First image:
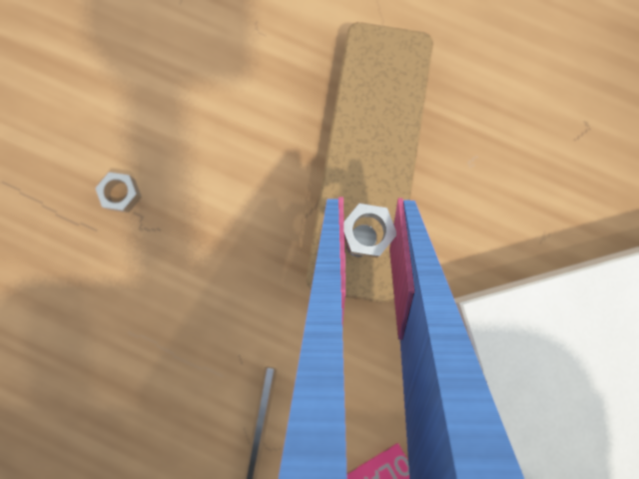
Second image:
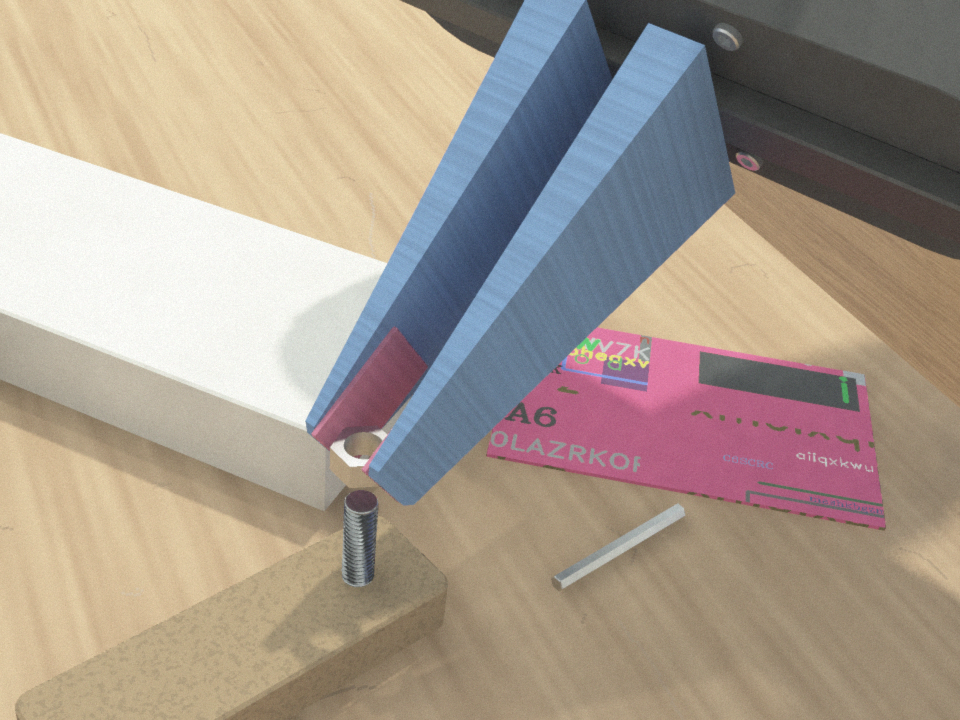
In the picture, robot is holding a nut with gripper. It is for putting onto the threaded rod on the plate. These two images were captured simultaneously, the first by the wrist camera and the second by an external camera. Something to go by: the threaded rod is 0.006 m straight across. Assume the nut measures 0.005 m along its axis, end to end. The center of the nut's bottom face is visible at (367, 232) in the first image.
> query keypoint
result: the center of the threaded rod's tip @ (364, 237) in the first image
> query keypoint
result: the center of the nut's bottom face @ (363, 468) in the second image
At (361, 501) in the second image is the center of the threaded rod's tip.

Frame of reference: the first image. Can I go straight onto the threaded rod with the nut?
Yes. It's lined up and straight, so guide it straight on.
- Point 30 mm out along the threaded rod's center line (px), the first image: (379, 216)
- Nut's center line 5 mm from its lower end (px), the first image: (369, 229)
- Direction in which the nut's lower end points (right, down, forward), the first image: [0.00, 0.11, 0.99]
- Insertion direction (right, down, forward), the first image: [0.00, 0.11, 0.99]
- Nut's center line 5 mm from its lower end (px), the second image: (363, 446)
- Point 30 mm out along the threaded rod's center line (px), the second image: (368, 363)
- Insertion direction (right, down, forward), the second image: [-0.09, 0.79, 0.61]
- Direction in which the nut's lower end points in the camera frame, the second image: [-0.09, 0.79, 0.61]
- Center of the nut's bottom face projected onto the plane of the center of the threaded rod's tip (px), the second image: (361, 501)
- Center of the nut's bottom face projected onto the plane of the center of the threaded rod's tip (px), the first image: (363, 237)
